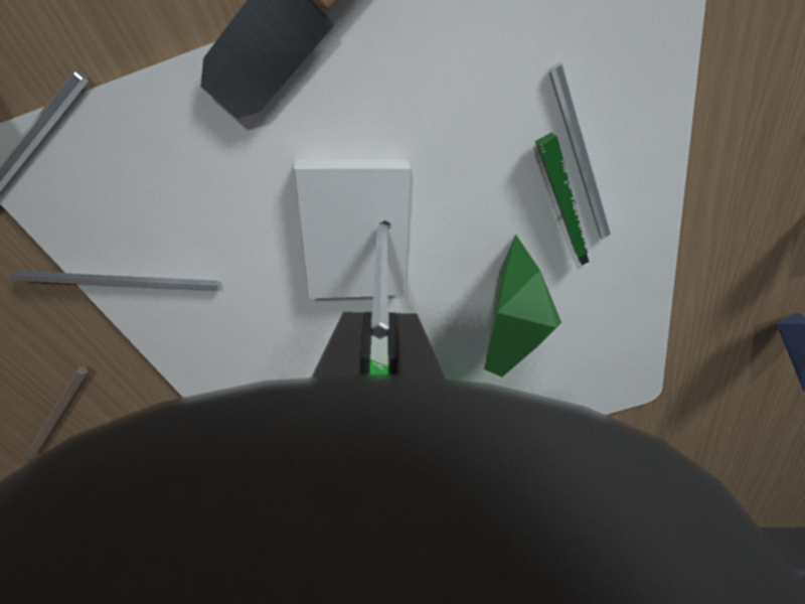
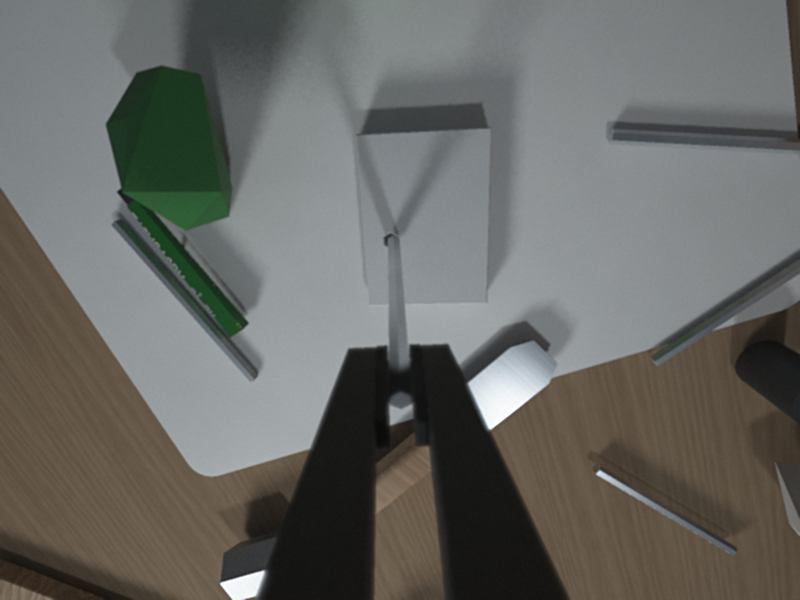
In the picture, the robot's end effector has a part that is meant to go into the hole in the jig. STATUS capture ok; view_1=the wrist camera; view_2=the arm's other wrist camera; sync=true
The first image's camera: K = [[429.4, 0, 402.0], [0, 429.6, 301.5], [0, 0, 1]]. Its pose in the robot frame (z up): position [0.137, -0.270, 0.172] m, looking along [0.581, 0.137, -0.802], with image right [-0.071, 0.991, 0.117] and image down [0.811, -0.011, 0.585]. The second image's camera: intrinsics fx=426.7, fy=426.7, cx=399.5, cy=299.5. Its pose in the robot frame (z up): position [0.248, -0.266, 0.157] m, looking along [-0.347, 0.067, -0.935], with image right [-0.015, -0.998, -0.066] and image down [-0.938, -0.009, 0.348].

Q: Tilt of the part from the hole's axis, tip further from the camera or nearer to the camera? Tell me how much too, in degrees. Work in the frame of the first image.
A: 9° further
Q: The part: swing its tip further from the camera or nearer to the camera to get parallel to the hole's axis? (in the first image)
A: Nearer
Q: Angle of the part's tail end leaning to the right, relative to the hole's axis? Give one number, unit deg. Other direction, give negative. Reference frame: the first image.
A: -3
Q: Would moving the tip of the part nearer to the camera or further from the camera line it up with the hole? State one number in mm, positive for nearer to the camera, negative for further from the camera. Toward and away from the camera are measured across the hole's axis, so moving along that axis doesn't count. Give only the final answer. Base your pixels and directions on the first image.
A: -0.2
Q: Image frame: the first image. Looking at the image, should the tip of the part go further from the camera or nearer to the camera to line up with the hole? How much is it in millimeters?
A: 0.2 mm further
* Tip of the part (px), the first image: (382, 228)
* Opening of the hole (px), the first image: (384, 226)
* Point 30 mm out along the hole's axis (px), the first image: (391, 263)
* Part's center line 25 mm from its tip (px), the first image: (381, 250)
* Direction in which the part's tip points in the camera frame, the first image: [-0.04, -0.46, 0.89]
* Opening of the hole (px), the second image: (390, 240)
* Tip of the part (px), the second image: (393, 241)
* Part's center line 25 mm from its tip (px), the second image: (395, 271)
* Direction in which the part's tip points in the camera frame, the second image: [-0.03, -0.48, 0.88]
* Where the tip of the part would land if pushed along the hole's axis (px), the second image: (394, 240)
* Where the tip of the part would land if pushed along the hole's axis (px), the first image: (381, 226)
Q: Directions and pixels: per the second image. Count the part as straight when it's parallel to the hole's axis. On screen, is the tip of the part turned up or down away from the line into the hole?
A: up
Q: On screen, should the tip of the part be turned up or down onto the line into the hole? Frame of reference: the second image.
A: down
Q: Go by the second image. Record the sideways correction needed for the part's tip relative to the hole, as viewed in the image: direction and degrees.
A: Right, 5°
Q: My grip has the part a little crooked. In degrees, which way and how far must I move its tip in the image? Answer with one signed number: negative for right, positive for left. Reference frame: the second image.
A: -5°
